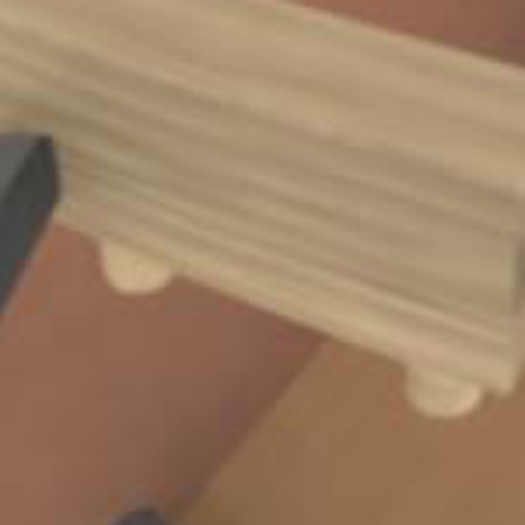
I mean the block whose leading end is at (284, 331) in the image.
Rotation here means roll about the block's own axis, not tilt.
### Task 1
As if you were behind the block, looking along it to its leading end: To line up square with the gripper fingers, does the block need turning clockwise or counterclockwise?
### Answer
Counterclockwise
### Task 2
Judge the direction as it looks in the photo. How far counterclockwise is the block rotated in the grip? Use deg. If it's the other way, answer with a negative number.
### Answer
-26.1
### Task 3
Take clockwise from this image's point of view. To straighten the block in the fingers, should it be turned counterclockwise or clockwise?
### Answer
Counterclockwise
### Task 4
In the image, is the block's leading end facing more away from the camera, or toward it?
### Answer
Away
